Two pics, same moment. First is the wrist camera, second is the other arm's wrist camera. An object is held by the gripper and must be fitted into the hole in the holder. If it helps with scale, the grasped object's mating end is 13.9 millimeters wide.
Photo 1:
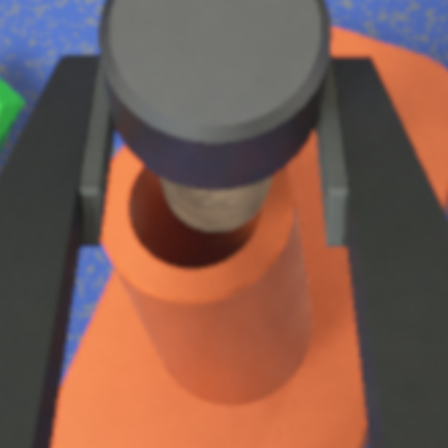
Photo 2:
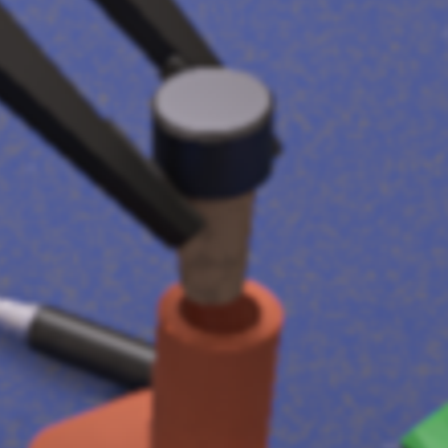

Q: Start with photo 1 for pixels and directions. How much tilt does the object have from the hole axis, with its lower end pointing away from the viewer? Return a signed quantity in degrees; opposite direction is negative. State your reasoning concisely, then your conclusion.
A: Lower end at (216, 179)
30 mm back along its center line: (215, 65)
If it were straight, that would be at (183, 58)
The difference has a component of 15.1 px toward the viewer
At about 10.43 px/mm, that's 15.1 / 10.43 = 1.4 mm
Its tail end leans asin(1.4 / 30) = 3° that way, so its lower end points away from the viewer
=> +3
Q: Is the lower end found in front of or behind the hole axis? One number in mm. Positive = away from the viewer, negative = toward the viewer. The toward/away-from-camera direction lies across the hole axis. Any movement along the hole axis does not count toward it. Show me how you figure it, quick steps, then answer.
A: Photo 1: lower end at (216, 179), hole at (195, 203)
Photo 2: lower end at (212, 283), hole at (219, 309)
Let g be the gap along the axis, d the offset away from photo 1's camera, and s the offset to the right in photo 1
s ≈ 2.9 mm
In photo 1 it looks 1.6 mm out along the axis: 0.35 g + 0.94 d - 0.02 s = 1.6
In photo 2 it looks 4.4 mm out along the axis: 0.8 g - 0.13 d - 0.59 s = 4.4
Solving: g = 7.5 mm, d = -1.0 mm
=> -1.0
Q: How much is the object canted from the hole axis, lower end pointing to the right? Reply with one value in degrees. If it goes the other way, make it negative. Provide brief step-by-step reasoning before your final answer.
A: Lower end at (216, 179)
30 mm back along its center line: (215, 65)
If it were straight, that would be at (183, 58)
The difference has a component of 28.5 px to the right
At about 11.52 px/mm, that's 28.5 / 11.52 = 2.5 mm
Its tail end leans asin(2.5 / 30) = 5° that way, so its lower end points to the left
=> -5
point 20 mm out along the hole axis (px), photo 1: (172, 133)
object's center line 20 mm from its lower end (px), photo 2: (212, 189)
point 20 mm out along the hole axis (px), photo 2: (228, 214)
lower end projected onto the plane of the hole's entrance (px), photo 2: (209, 317)
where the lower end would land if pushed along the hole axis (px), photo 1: (223, 203)
